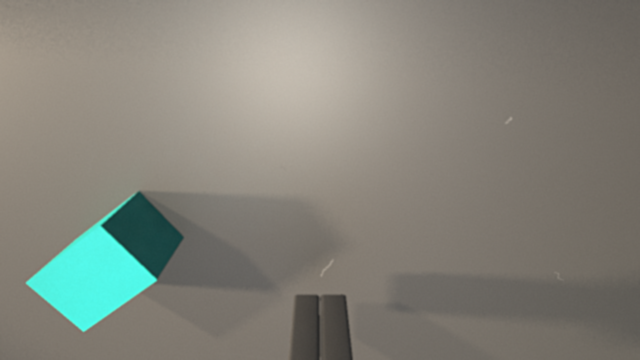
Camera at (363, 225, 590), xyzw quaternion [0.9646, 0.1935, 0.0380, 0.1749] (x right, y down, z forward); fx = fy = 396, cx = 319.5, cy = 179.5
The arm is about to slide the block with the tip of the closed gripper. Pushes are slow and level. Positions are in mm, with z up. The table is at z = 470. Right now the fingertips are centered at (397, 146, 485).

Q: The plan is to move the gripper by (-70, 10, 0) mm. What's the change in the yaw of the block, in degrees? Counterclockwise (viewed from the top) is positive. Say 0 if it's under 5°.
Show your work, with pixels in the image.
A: The push goes from (320, 313) to (110, 211).
In the image, it goes mostly left.
The center of mass is at (112, 257). Projected to the push's height, it's at (109, 261).
The push's line passes above the center of mass.
Pushing left, above the center of mass, turns it counterclockwise.
Answer: 54
